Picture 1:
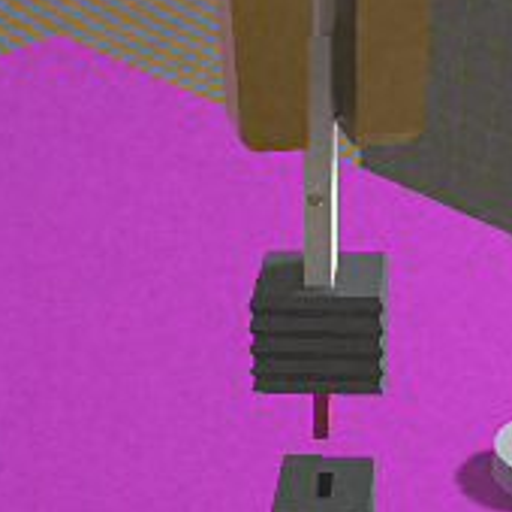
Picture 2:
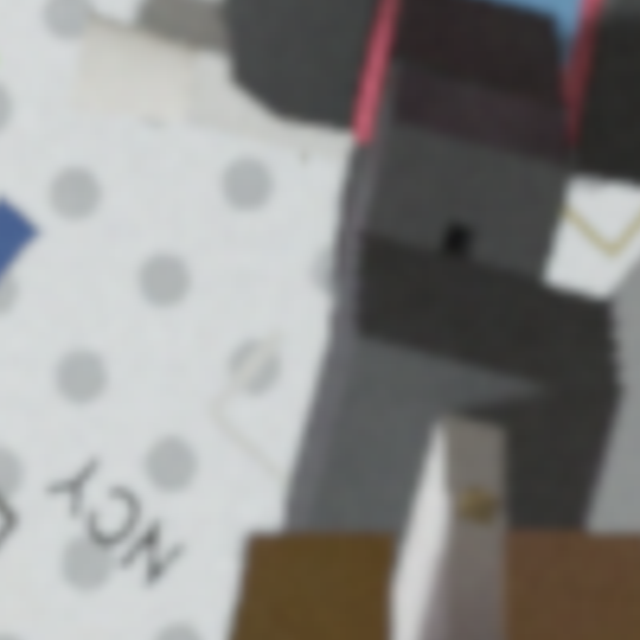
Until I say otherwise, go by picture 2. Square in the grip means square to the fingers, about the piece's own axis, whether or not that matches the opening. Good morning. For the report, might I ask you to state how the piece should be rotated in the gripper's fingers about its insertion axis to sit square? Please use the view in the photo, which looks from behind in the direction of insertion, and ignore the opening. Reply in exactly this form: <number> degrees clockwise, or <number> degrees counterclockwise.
15.0 degrees counterclockwise
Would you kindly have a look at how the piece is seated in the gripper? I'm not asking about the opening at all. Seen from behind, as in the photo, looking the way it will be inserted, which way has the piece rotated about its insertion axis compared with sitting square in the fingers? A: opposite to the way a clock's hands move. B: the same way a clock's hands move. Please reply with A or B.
B
